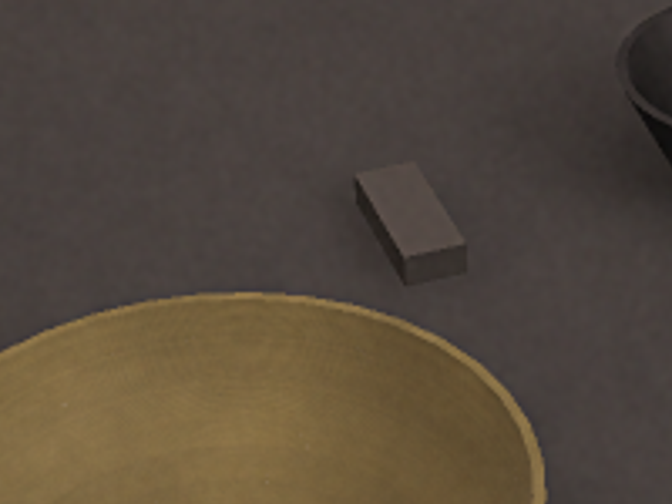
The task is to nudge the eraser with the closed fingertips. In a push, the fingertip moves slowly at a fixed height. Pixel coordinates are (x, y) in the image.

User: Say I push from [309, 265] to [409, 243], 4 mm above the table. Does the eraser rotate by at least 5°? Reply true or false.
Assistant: true
